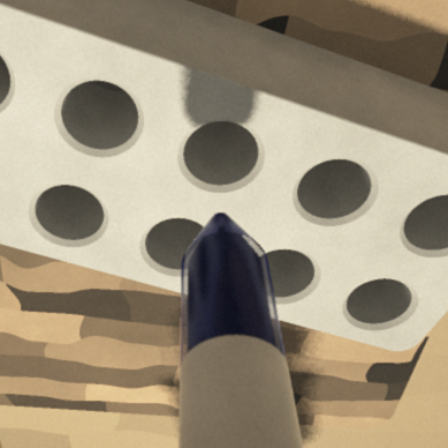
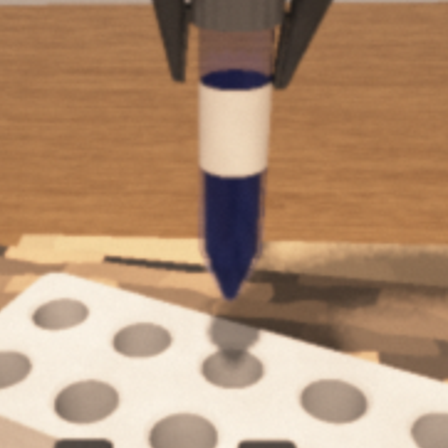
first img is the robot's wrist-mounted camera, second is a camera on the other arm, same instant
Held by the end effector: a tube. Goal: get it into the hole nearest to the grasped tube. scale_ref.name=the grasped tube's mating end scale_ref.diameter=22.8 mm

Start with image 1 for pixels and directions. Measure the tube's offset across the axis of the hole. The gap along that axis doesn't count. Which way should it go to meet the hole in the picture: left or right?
Right
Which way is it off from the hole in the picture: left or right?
Left
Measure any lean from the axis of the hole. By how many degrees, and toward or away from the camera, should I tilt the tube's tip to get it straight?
2 degrees, toward the camera.
